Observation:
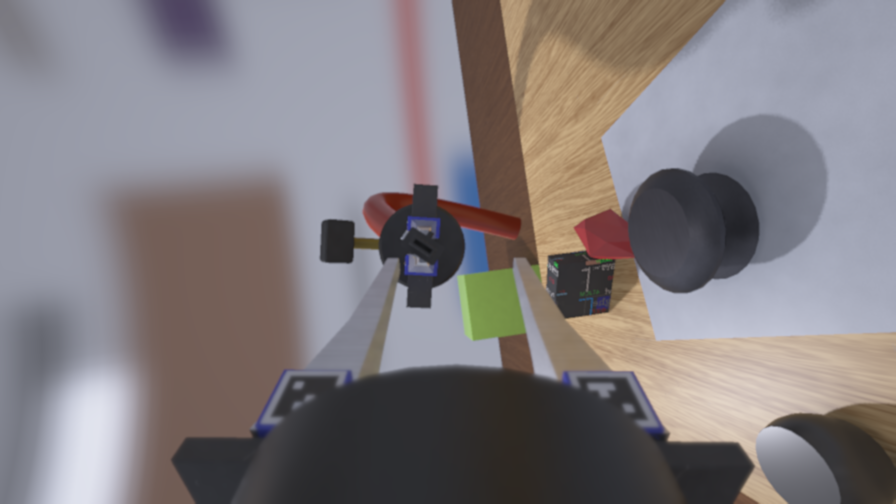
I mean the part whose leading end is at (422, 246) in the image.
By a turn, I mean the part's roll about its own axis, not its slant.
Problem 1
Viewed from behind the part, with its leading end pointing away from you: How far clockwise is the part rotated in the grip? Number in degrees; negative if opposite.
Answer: -30.2

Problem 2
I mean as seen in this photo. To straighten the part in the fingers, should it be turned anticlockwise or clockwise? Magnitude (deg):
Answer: anticlockwise, 30.2°
